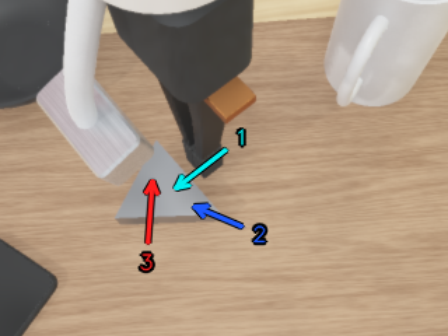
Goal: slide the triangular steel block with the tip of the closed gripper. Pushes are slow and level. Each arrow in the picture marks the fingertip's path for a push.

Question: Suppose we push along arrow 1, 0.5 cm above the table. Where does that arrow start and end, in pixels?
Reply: From [225, 150] to [176, 187]

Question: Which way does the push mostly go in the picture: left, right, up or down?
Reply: left

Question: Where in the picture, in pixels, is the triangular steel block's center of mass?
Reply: [165, 194]

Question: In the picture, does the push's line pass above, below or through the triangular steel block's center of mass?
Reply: Through it

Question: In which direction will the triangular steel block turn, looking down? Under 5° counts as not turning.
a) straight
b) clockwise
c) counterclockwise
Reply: a
